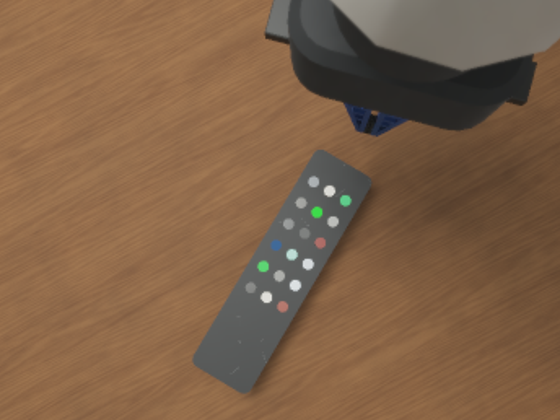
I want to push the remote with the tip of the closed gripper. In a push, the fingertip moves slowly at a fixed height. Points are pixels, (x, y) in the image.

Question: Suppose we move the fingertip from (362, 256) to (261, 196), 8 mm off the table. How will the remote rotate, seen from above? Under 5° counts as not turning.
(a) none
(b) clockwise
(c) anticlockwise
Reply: c

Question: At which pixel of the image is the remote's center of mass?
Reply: (283, 270)

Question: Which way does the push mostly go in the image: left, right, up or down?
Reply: left
